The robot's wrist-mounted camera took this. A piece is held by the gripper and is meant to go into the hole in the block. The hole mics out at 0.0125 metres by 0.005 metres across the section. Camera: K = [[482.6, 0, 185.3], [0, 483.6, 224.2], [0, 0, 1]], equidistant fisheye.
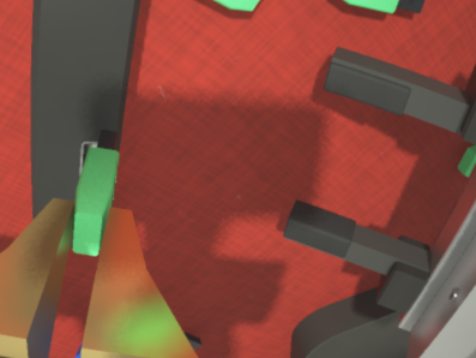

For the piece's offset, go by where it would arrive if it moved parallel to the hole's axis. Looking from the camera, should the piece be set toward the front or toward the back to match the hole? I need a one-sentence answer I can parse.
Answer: It should be set toward the back.
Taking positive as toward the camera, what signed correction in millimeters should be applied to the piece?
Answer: -5.7 mm
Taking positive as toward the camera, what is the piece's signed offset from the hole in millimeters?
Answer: +5.7 mm
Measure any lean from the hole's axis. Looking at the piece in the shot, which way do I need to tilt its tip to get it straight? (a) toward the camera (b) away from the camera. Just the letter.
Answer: a
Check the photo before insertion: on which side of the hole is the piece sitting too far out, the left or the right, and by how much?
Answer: The right, 5.0 mm
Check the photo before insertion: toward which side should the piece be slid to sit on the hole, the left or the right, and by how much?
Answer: The left, 5.0 mm
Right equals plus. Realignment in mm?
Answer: -5.0 mm
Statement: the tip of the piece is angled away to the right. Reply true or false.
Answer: true
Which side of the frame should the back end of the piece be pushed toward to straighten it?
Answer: Right
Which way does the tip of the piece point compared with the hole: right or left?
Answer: Right
